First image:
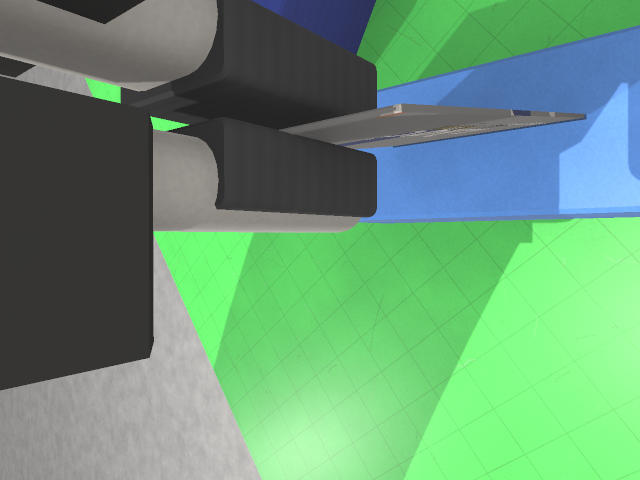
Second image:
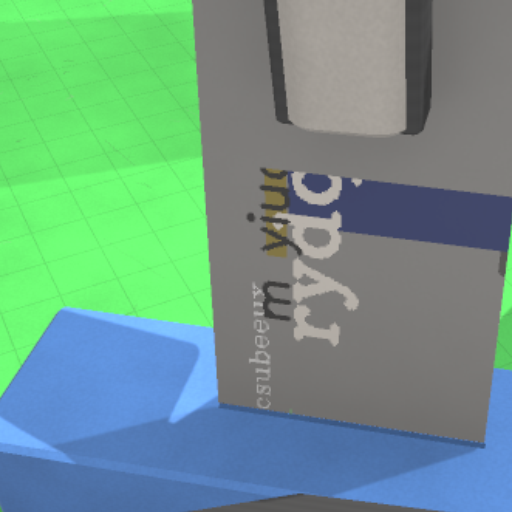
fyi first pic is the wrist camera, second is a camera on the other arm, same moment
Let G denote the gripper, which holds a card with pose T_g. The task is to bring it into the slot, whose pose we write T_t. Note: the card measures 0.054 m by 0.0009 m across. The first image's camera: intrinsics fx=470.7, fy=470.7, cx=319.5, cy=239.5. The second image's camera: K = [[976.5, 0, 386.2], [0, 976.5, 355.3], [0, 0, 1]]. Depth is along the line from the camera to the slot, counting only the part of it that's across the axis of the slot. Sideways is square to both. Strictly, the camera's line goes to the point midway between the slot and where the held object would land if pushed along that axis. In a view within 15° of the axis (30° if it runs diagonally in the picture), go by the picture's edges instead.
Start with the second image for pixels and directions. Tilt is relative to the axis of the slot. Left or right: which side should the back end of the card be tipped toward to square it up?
Left
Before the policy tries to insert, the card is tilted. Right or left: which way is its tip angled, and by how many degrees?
Left, 2 degrees
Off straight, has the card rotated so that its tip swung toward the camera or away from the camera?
Toward the camera
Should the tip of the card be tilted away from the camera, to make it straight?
Yes
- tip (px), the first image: [475, 132]
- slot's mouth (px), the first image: [476, 132]
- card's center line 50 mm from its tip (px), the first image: [375, 136]
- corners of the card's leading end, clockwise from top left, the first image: [395, 142], [577, 114], [578, 118], [395, 145]
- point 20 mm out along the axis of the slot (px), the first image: [444, 119]
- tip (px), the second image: [349, 421]
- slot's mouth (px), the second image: [349, 425]
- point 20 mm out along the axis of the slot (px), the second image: [347, 353]
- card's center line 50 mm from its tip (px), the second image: [355, 188]
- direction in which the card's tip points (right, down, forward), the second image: [-0.04, 0.83, 0.55]
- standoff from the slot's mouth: 1.1 mm
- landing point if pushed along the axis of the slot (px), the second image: [349, 425]
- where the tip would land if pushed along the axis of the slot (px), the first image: [476, 132]
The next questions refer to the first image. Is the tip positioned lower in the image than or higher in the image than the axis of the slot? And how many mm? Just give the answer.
0.0 mm
